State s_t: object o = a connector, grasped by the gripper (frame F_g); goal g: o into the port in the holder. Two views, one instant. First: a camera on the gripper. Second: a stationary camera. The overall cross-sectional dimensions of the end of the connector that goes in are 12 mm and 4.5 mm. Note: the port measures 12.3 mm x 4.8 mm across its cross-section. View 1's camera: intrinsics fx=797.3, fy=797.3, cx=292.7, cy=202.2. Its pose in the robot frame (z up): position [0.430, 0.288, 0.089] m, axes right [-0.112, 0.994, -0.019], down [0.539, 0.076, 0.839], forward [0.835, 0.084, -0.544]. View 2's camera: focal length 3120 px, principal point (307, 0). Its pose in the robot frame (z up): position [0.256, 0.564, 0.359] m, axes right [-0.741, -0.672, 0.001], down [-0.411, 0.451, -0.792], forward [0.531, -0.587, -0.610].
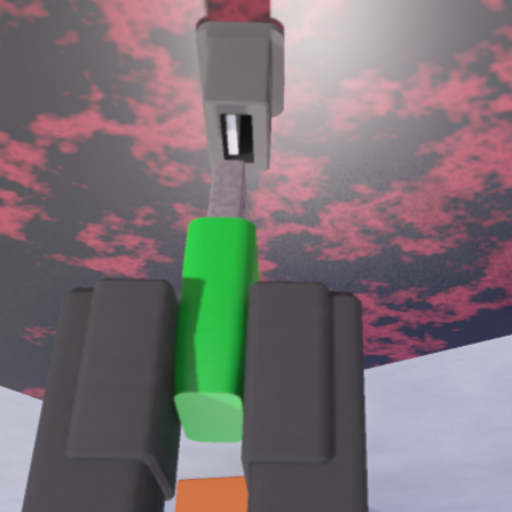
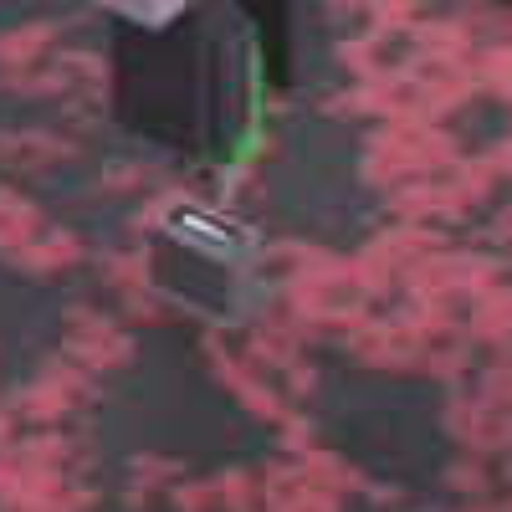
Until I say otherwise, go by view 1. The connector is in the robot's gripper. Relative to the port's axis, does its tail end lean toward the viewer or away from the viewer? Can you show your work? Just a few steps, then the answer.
If it were straight, the connector would be seen about 56° from end-on
It's seen about 52° from end-on
Its tail end leans 56 - 52 = 4° toward the viewer, so its leading end points away from the viewer
Final answer: Toward
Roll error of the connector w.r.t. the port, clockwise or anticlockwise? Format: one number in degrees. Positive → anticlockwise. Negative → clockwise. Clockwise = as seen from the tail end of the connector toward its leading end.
1
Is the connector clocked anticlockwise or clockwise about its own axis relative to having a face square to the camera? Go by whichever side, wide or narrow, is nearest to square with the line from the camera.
Anticlockwise
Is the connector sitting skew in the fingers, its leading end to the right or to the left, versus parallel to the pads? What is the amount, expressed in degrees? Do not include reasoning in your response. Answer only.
0°
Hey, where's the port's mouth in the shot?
(237, 139)
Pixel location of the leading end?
(231, 185)
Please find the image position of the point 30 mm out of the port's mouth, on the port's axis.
(224, 319)
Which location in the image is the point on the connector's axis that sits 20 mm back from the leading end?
(221, 302)
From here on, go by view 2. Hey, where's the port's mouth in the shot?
(203, 226)
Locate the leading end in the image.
(198, 187)
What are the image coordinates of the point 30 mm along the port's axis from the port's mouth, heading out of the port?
(199, 86)
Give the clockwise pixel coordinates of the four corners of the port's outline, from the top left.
(164, 219), (182, 204), (241, 233), (223, 249)
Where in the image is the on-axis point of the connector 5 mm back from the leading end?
(200, 164)
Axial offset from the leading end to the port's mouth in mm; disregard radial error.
7.8 mm
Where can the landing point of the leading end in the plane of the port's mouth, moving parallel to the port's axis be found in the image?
(199, 222)
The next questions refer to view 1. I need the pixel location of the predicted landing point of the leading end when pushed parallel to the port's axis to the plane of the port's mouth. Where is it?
(234, 143)
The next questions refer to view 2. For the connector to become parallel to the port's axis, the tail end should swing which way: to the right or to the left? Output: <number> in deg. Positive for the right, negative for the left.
-3
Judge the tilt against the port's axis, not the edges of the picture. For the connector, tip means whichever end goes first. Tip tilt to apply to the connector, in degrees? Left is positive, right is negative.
-3°
